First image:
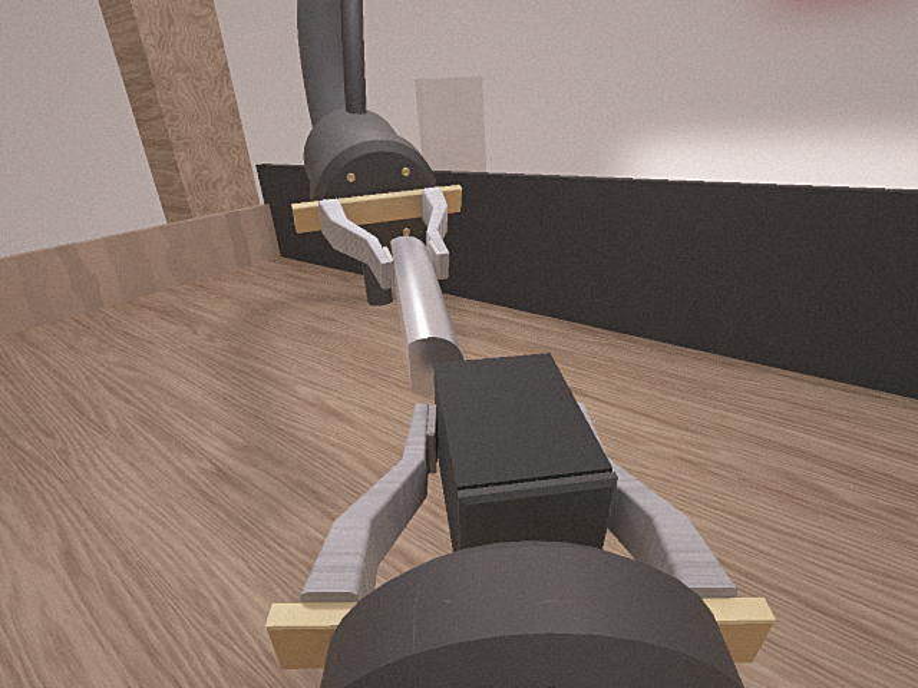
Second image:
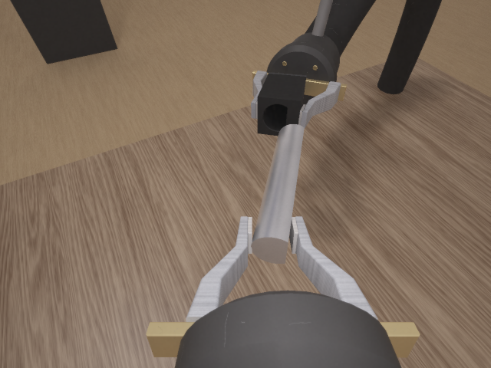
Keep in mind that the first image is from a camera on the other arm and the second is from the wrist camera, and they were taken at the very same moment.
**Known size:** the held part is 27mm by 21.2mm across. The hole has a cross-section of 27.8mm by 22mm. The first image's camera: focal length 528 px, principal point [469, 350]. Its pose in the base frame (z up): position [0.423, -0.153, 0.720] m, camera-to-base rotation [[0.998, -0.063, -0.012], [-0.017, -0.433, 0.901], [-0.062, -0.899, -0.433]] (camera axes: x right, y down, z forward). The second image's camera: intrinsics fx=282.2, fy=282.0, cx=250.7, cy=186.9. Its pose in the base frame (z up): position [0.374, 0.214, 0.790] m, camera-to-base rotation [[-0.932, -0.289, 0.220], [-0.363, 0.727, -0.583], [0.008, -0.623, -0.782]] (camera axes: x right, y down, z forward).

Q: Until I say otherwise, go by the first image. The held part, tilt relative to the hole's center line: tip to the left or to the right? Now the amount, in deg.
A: 1° right

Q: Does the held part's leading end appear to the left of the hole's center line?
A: yes

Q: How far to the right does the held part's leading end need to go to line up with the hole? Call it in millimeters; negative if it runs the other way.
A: 18

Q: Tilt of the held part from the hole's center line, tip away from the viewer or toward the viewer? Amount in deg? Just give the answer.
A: 1° toward

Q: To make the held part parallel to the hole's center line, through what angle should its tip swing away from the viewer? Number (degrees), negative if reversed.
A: 1

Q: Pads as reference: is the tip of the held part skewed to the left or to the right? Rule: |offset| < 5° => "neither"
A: left

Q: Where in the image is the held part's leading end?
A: [429, 367]

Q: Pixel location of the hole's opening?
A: [491, 404]

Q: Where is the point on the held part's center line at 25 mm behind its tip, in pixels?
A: [422, 335]

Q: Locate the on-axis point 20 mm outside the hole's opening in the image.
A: [480, 372]

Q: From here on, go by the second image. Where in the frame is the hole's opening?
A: [277, 118]

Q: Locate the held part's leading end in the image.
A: [293, 137]

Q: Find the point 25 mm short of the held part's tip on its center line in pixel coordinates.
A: [290, 155]

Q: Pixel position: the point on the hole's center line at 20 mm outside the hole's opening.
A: [274, 129]

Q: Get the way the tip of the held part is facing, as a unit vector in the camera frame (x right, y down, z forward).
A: [0.21, -0.69, 0.69]

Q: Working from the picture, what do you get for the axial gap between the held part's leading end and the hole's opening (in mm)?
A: 28

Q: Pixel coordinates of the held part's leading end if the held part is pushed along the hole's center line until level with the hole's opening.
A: [297, 121]

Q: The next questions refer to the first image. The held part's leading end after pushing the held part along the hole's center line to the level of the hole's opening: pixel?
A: [437, 412]
